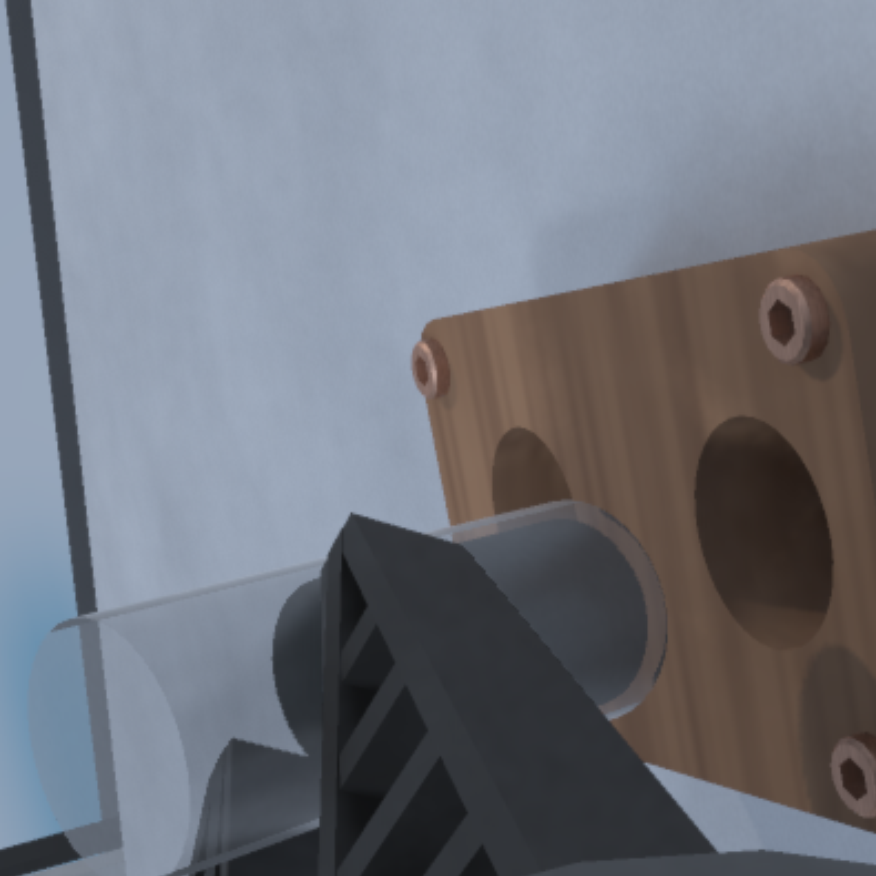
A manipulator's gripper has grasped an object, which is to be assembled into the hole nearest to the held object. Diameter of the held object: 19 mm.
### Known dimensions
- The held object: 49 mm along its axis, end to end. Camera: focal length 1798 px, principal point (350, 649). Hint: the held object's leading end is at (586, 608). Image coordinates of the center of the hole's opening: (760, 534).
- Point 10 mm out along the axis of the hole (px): (658, 561)
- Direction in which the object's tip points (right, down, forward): [0.74, -0.21, 0.63]
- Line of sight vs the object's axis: 43 deg
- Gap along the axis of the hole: 15.1 mm
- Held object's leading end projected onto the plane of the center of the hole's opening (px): (737, 568)
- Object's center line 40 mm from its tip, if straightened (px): (135, 729)
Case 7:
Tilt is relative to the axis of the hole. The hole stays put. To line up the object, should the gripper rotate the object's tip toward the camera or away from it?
Rotate the tip 21° toward the camera.
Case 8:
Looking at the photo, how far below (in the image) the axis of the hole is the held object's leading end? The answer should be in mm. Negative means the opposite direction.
2.3
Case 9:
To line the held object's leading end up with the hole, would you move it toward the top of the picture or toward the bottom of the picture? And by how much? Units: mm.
Up, 2.3 mm
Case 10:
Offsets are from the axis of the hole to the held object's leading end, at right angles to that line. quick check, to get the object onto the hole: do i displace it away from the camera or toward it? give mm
toward the camera, 4.9 mm
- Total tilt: 21 deg
